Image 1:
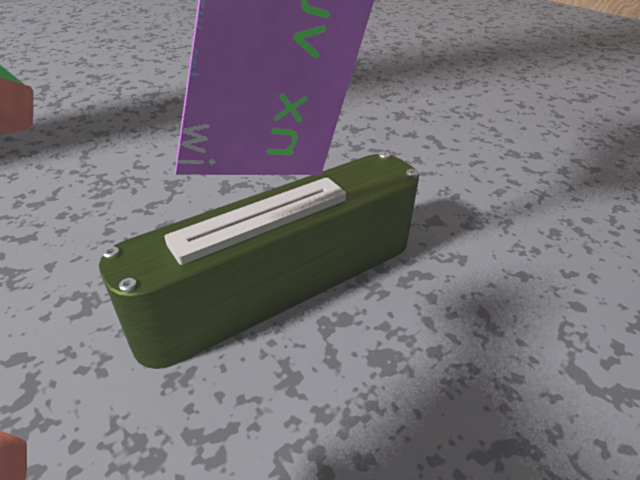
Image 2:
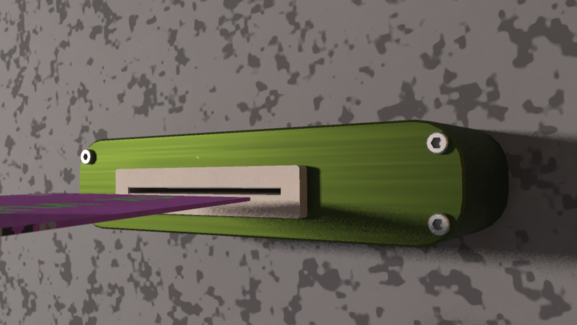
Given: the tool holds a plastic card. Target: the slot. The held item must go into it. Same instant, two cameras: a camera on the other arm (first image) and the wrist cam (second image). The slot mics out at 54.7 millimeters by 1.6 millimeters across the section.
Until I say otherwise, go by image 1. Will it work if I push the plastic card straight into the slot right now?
No. Swing the plastic card's tail end 16° left and 8° towards the camera, pivoting on its leading end. Move the plastic card 1 mm right and 1 mm away from the camera. Then guide it straight in.
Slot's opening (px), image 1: (261, 212)
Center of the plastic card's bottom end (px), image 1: (255, 174)
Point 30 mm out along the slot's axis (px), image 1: (255, 135)
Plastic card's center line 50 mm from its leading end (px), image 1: (293, 11)
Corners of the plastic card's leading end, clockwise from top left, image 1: (179, 173), (316, 174), (318, 175), (180, 175)
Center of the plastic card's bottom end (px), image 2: (148, 196)
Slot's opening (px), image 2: (197, 191)
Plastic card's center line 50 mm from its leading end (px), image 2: (6, 208)
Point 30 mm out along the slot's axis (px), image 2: (109, 195)
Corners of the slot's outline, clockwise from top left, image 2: (130, 187), (277, 188), (278, 195), (130, 193)
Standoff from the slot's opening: 17 mm
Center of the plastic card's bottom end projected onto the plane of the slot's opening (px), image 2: (193, 194)
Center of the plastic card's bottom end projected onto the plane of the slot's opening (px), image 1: (259, 215)
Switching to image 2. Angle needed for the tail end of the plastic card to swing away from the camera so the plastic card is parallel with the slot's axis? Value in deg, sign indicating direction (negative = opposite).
18
